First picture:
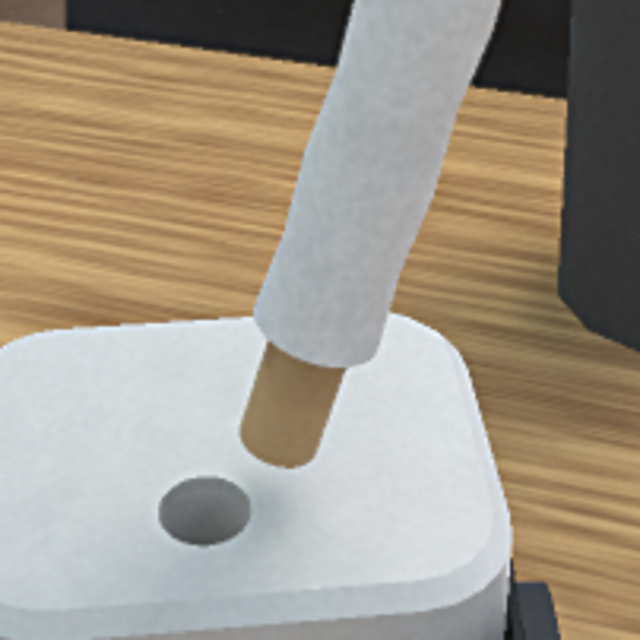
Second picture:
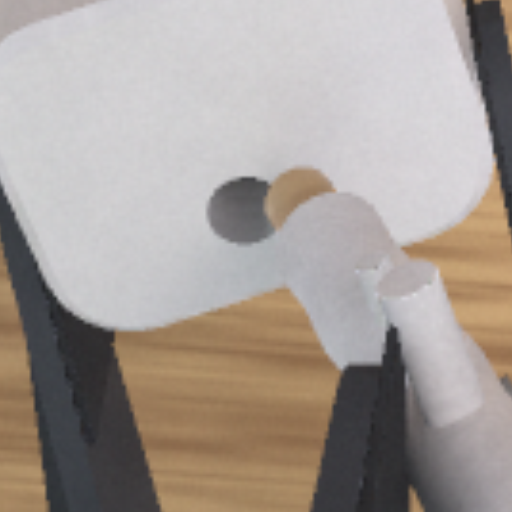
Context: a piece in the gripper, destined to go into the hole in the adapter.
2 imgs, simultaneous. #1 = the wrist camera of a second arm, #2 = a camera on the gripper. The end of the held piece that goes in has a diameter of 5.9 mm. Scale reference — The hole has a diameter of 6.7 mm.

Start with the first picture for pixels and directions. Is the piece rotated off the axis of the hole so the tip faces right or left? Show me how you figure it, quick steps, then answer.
Tip at [277, 442]
30 mm back along its center line: [400, 80]
If it were straight, that would be at [277, 87]
The difference has a component of 125.5 px right
At about 15.32 px/mm, that's 125.5 / 15.32 = 8.2 mm
Its rear end leans asin(8.2 / 30) = 16° that way, so its tip points left
Answer: left
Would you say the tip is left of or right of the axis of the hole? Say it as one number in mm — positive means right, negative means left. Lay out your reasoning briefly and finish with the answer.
Tip at [277, 442], hole at [204, 510]
Gap along the axis ≈ 4.1 mm
Pushed straight in, it lands at [277, 484]
Its miss has a component of 72.5 px right
Scale that way ≈ 13.8 px/mm
Offset = 72.5 / 13.8 = 5.3 mm
Answer: 5.3
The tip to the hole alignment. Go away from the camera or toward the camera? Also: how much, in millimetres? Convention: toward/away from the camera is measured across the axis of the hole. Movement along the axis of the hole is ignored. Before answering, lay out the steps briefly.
The first picture: tip at [277, 442], hole at [204, 510]
The second picture: tip at [298, 198], hole at [245, 210]
Let g be the gap along the axis, d the offset away from the first picture's camera, and s the offset to the right in the first picture
s ≈ 5.2 mm
In the first picture it looks 4.5 mm out along the axis: 0.71 g + 0.71 d - 0.02 s = 4.5
In the second picture it looks -0.9 mm out along the axis: 0.54 g - 0.81 d - 0.23 s = -0.9
Solving: g = 4.1 mm, d = 2.4 mm
Answer: 2.4 mm toward
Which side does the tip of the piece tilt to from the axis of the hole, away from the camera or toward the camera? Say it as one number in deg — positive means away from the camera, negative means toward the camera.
-5
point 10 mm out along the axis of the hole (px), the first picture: [202, 403]
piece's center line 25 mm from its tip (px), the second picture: [384, 325]
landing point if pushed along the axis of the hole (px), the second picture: [297, 172]
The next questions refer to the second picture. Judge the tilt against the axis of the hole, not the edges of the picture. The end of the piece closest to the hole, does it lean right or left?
It leans left.
